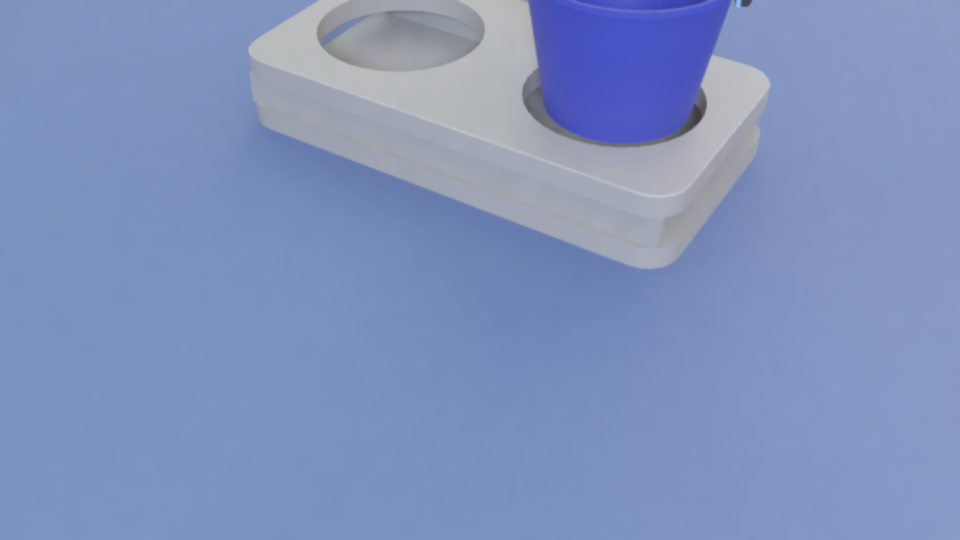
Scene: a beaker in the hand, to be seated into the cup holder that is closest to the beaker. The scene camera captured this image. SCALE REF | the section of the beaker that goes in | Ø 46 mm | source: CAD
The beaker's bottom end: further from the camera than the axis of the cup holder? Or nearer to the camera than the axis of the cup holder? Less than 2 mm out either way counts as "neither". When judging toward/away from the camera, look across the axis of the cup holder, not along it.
Nearer

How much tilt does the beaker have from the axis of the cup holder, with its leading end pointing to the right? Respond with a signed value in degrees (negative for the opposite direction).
0
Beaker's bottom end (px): [616, 102]
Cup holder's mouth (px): [613, 95]
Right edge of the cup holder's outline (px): [706, 103]
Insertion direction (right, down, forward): [-0.01, 0.76, 0.65]
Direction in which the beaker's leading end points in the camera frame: [0.00, 0.76, 0.65]
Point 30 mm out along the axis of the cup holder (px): [622, 8]
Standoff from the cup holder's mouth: 1.2 mm
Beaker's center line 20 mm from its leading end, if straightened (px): [622, 45]
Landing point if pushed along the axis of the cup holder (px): [616, 105]
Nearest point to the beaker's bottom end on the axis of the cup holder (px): [614, 92]
